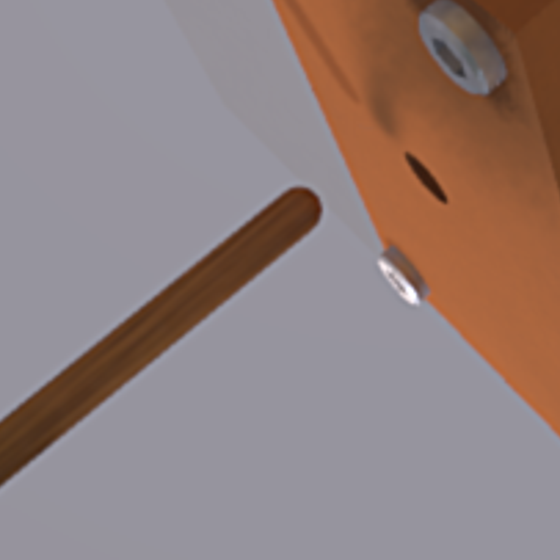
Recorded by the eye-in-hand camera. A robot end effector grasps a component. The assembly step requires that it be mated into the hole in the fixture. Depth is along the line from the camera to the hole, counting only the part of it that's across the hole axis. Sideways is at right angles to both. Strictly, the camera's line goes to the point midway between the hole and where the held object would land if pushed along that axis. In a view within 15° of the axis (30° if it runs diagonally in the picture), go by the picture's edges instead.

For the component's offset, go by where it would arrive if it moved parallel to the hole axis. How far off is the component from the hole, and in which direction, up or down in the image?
4.9 mm up

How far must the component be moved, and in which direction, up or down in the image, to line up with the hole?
4.9 mm down

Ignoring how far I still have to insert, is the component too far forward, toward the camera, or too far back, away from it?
It's too far back.

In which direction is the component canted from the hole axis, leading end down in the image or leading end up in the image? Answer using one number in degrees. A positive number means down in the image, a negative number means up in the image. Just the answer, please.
1

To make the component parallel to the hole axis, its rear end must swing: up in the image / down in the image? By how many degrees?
1° down
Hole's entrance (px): (426,178)
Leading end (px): (317,195)
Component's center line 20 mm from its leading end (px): (127,350)
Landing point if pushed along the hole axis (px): (381,141)
